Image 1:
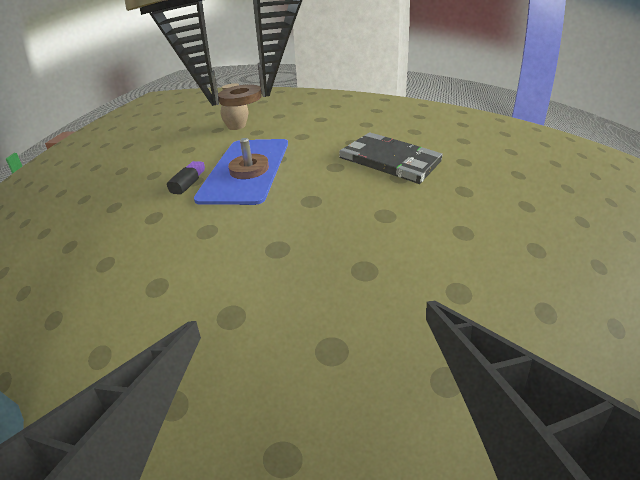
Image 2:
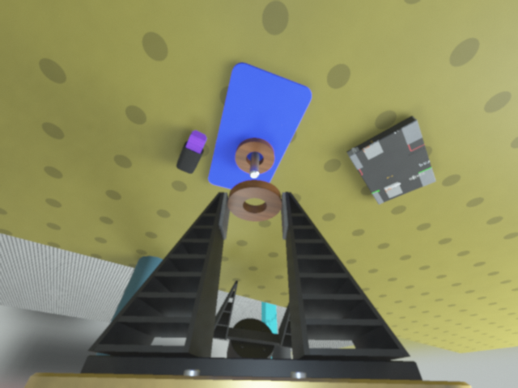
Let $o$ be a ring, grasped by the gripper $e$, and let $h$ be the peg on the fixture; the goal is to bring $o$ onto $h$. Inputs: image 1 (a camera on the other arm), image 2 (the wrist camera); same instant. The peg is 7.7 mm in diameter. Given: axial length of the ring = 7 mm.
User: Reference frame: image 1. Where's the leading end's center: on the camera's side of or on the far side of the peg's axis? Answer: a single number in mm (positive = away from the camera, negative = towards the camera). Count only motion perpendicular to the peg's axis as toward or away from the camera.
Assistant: +7.8
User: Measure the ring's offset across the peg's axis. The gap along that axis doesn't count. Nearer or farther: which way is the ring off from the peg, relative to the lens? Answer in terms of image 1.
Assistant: Farther
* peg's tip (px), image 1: (244, 139)
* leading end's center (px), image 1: (240, 98)
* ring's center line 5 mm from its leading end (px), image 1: (239, 93)
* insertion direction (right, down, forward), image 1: [0.05, 0.75, 0.66]
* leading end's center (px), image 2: (255, 197)
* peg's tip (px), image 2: (254, 175)
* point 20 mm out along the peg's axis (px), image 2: (253, 192)
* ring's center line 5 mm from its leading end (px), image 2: (254, 203)
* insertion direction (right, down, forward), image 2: [0.02, -0.70, 0.71]
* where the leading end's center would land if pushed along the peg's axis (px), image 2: (256, 167)
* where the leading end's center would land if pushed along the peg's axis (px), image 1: (246, 135)
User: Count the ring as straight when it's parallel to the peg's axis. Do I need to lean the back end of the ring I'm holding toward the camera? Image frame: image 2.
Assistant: Yes.
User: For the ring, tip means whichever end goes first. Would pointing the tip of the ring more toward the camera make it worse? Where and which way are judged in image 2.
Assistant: Yes
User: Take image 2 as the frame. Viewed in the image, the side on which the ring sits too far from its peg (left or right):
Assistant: Right
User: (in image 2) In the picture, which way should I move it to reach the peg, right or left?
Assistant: left
